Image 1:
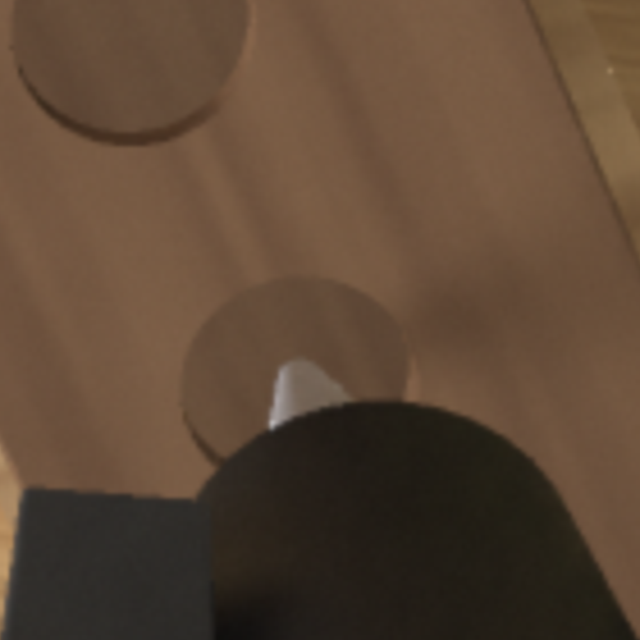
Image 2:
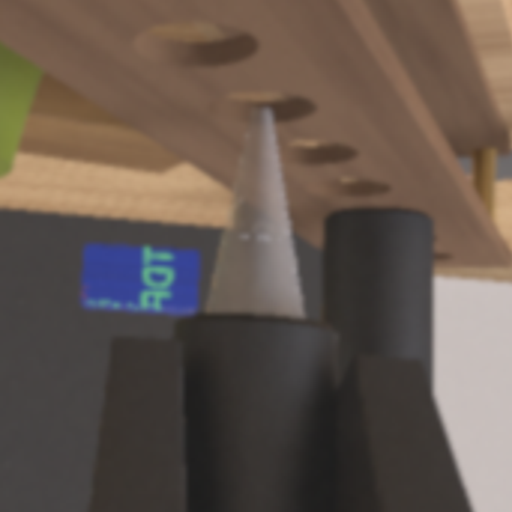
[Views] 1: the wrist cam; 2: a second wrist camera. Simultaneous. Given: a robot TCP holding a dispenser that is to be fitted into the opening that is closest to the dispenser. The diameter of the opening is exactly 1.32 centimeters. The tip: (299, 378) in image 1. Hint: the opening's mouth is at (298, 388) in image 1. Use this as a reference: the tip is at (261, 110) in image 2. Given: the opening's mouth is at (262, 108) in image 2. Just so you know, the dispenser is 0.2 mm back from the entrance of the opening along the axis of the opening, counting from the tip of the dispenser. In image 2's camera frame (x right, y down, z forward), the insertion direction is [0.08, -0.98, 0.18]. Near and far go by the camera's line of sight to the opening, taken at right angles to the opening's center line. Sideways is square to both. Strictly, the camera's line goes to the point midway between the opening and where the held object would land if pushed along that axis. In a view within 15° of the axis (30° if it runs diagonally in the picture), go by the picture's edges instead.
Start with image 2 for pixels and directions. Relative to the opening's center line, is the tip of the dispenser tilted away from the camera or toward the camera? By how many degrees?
Away, 1°
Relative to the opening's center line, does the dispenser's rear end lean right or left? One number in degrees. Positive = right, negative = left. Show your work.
Tip at (261, 110)
30 mm back along its center line: (253, 349)
If it were straight, that would be at (252, 349)
The difference has a component of 1.0 px right
At about 8.61 px/mm, that's 1.0 / 8.61 = 0.1 mm
Its rear end leans asin(0.1 / 30) = 0° that way
Answer: 0
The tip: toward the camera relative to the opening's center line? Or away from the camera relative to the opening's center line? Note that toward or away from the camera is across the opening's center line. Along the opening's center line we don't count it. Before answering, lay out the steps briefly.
Image 2: tip at (261, 110), opening at (262, 108)
Image 1: tip at (299, 378), opening at (298, 388)
Let g be the gap along the axis, d the offset away from image 2's camera, and s the offset to the right in image 2
s ≈ -0.1 mm
In image 2 it looks 0.3 mm out along the axis: 0.95 g + 0.3 d = 0.3
In image 1 it looks -0.5 mm out along the axis: 0.37 g - 0.9 d - 0.22 s = -0.5
Solving: g = 0.1 mm, d = 0.6 mm
Answer: Away
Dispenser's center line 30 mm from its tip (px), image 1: (381, 616)
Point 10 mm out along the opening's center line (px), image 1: (322, 454)
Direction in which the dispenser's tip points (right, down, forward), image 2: [0.08, -0.98, 0.20]
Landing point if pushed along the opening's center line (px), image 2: (261, 109)
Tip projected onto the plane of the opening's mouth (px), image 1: (299, 377)
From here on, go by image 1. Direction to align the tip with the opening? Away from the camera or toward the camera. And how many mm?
Away, 0.6 mm
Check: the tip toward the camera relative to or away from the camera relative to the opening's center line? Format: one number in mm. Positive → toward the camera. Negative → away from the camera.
+0.6
